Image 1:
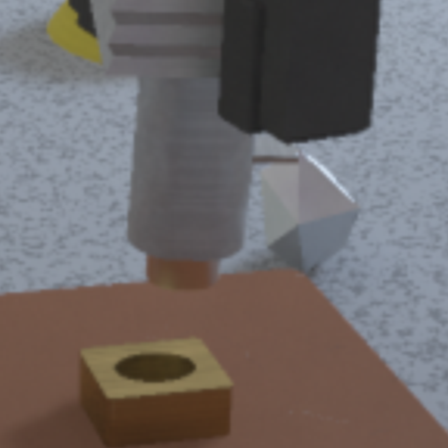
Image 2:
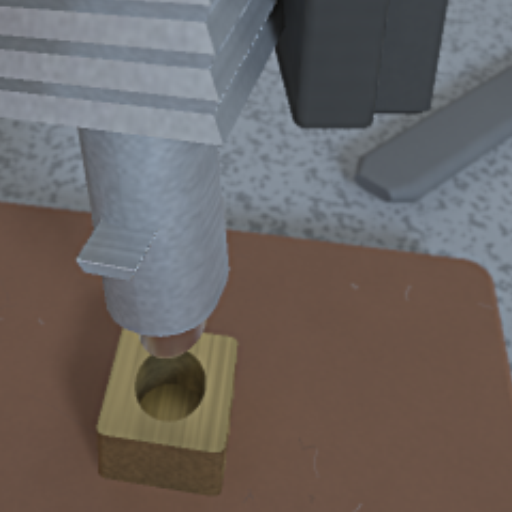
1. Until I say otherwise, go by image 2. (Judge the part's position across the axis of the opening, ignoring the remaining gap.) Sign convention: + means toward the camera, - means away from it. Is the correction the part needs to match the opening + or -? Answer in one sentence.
The correction is -.
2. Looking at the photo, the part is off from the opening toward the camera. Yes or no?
Yes
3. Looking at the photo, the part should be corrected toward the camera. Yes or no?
No
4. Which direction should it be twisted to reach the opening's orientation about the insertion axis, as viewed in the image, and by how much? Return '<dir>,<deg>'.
counterclockwise,11
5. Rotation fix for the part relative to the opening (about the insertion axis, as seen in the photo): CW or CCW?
CCW
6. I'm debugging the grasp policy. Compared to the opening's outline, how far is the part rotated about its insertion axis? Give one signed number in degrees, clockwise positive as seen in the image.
11°
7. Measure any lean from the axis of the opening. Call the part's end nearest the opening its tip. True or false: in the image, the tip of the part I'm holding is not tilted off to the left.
True
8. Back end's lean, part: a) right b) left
b
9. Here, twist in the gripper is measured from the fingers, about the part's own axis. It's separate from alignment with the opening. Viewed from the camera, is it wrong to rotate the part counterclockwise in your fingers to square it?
No
